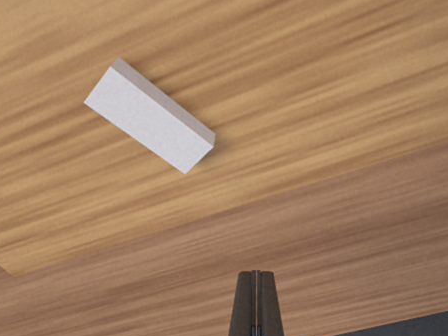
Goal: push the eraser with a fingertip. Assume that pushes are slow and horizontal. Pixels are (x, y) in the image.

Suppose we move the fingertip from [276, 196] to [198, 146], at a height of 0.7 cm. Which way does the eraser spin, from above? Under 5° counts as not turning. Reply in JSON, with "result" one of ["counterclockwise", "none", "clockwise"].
{"result": "none"}

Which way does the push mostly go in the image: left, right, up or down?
left
